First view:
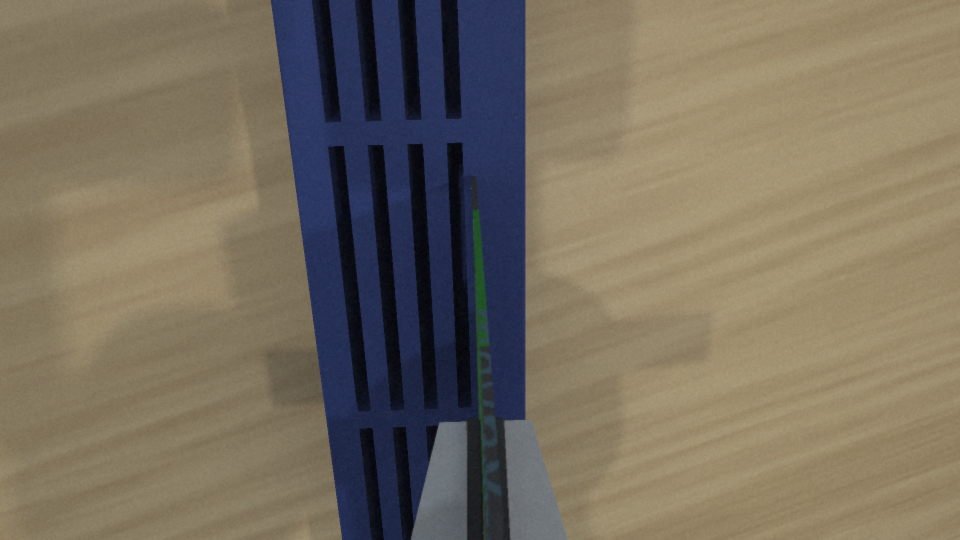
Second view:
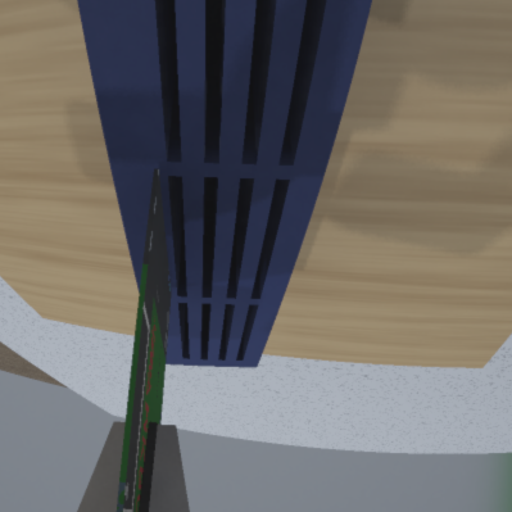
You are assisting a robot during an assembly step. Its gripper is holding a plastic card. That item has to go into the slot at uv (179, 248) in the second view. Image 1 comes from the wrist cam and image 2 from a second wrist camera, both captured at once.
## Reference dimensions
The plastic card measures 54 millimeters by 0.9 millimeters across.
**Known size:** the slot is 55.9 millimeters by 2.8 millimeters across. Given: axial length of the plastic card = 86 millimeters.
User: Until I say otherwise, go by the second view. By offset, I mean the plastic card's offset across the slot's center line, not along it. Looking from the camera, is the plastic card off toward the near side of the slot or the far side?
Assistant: Near side

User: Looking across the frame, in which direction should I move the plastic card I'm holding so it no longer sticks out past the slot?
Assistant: To the right.
